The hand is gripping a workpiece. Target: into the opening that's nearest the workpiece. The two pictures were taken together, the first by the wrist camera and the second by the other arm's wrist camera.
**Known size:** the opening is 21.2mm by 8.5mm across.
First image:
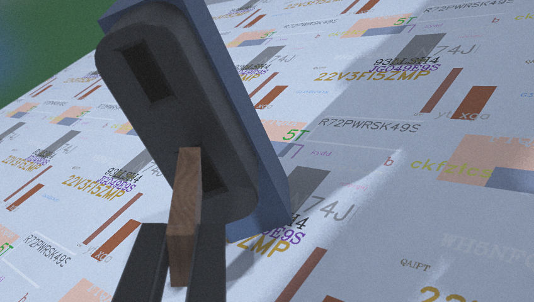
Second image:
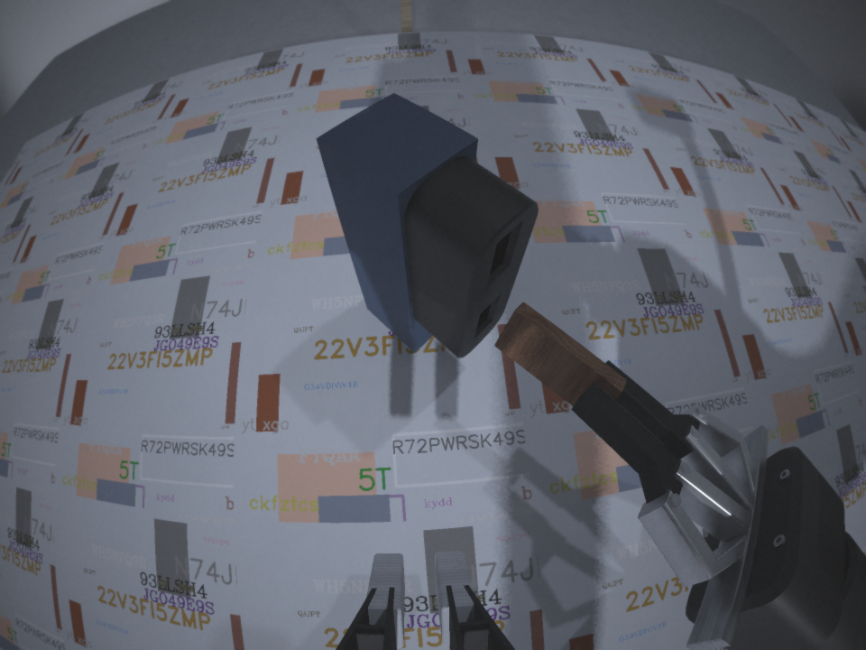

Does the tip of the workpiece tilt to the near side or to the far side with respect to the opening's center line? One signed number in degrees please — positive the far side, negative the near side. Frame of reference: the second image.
-1.4
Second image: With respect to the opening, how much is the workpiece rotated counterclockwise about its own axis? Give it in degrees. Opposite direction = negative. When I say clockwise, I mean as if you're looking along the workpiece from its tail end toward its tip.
-24.3
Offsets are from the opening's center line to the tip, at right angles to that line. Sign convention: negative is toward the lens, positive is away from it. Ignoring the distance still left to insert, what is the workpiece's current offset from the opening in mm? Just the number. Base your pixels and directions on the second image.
-6.9
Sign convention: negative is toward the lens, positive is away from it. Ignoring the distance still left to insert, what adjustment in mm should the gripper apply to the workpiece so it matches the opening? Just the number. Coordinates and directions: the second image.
6.9
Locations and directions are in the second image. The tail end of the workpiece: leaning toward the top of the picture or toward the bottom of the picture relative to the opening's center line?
up
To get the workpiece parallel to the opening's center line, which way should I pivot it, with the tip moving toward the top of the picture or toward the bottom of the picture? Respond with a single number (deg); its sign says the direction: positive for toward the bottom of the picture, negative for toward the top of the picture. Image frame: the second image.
-3.2
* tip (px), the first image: (191, 170)
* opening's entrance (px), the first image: (202, 172)
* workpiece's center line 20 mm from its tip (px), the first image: (187, 202)
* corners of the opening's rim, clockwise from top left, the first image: (179, 155), (199, 147), (223, 189), (204, 196)
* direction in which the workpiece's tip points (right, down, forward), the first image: [-0.08, -0.50, 0.86]
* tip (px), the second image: (508, 324)
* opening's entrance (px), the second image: (486, 317)
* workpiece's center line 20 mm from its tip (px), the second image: (550, 355)
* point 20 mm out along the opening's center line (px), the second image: (524, 350)
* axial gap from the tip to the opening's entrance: 9.3 mm
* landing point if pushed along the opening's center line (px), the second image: (489, 308)
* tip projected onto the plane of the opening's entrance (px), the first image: (193, 157)
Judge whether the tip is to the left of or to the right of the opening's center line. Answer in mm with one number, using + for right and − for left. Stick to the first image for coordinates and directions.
-4.2
